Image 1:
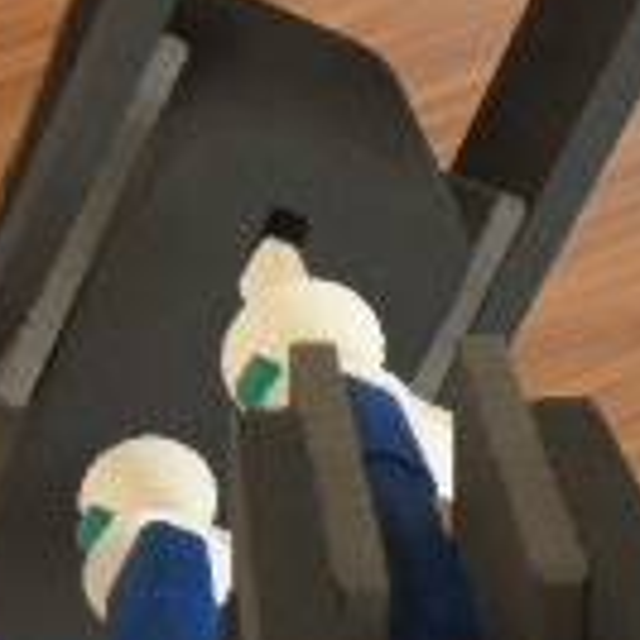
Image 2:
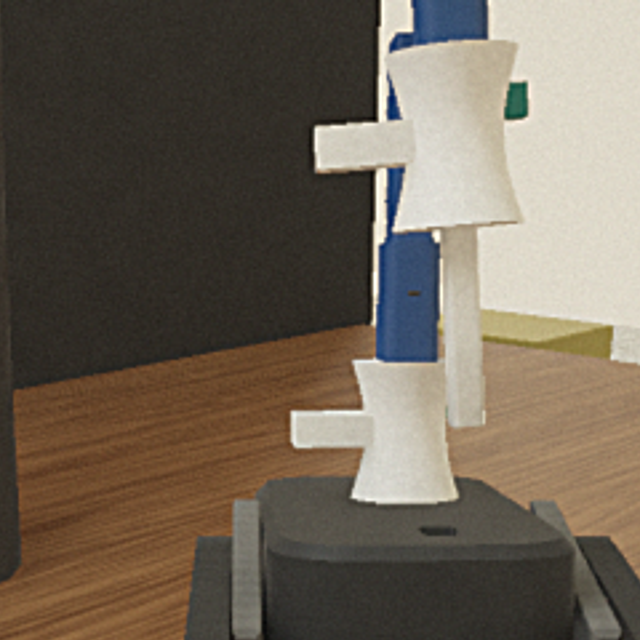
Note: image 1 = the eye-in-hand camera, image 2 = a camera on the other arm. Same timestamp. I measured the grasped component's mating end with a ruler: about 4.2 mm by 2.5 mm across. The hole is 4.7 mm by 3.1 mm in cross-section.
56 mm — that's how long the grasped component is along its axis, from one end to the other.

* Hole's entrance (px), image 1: (279, 241)
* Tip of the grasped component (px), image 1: (267, 267)
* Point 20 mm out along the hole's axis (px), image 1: (307, 346)
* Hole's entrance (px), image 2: (438, 531)
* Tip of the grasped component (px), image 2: (466, 424)
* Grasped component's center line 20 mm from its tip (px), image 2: (455, 158)
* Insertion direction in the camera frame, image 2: [0.01, 0.98, 0.22]
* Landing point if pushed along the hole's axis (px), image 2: (463, 531)
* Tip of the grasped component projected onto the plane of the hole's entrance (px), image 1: (257, 226)
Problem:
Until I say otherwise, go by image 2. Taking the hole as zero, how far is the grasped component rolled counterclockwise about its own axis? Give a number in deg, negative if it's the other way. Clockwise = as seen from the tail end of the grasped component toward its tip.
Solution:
-3
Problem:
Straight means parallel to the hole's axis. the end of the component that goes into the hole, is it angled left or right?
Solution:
right
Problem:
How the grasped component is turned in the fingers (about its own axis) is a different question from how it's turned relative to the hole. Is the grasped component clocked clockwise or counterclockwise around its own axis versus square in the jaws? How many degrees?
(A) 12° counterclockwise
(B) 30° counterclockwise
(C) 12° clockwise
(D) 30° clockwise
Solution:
D
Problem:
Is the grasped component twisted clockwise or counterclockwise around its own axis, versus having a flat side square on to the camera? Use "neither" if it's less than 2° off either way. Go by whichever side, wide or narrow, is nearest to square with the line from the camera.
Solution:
Counterclockwise
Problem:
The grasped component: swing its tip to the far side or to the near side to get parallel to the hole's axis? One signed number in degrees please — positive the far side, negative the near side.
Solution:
-1
